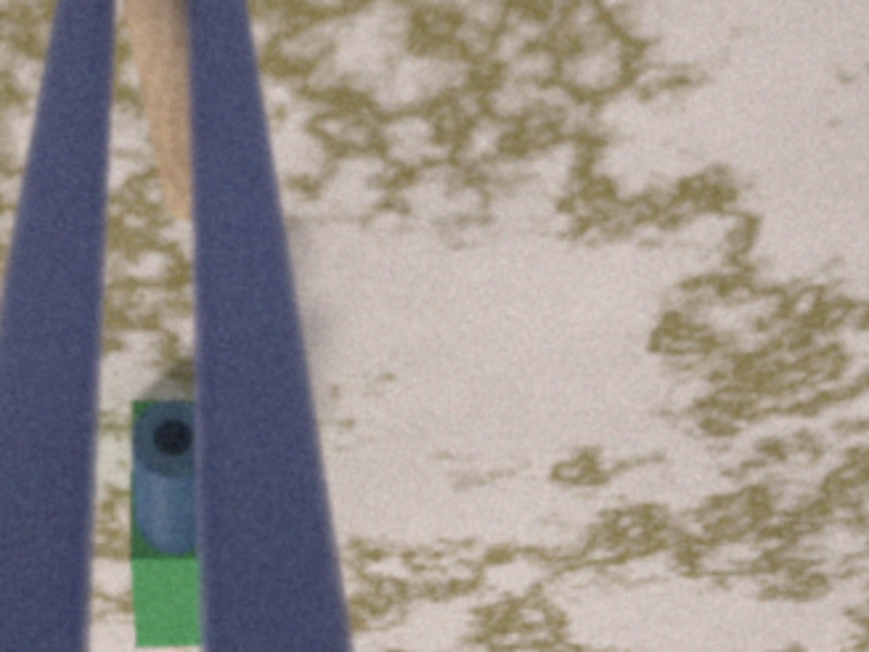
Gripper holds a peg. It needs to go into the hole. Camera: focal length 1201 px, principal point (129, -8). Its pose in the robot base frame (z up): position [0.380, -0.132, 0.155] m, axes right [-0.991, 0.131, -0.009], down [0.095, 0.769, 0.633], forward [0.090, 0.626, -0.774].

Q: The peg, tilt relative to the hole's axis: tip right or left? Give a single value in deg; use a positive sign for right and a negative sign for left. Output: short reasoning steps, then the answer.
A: Tip at (192, 201)
30 mm back along its center line: (168, 71)
If it were straight, that would be at (192, 47)
The difference has a component of 24.4 px left
At about 7.81 px/mm, that's 24.4 / 7.81 = 3.1 mm
Its back end leans asin(3.1 / 30) = 6° that way, so its tip points right
Answer: 6
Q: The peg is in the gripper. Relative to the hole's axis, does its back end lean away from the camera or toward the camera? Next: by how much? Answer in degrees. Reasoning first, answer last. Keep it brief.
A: If it were straight, the peg would be seen about 41° from end-on
It's seen about 34° from end-on
Its back end leans 41 - 34 = 7° toward the camera, so its tip points away from the camera
Answer: 7° toward
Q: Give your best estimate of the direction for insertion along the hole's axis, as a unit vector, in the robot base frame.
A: [0.10, 1.00, 0.00]
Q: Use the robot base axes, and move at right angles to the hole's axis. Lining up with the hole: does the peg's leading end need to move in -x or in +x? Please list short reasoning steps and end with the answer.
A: Move right ≈ -3.6 mm, along [-1.00, 0.10, 0.02]
Move away from the camera ≈ 12.2 mm, along [-0.02, 0.00, -1.00]
x: -3.6 × -1.0 + 12.2 × -0.02 = 3.4 mm
Answer: +x
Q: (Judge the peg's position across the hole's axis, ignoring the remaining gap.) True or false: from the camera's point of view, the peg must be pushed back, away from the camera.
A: True
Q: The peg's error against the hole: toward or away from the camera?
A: Toward
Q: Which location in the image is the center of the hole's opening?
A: (172, 437)
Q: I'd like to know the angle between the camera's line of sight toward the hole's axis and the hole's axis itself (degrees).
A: 30
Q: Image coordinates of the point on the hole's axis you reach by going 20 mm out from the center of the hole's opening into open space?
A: (171, 379)
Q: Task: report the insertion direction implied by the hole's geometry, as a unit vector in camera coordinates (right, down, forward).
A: [0.03, 0.77, 0.63]
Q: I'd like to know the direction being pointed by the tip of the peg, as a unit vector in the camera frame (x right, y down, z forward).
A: [0.14, 0.68, 0.72]
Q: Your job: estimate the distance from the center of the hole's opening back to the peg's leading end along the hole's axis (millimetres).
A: 84.0
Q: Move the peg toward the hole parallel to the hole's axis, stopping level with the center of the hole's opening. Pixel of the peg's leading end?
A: (192, 496)
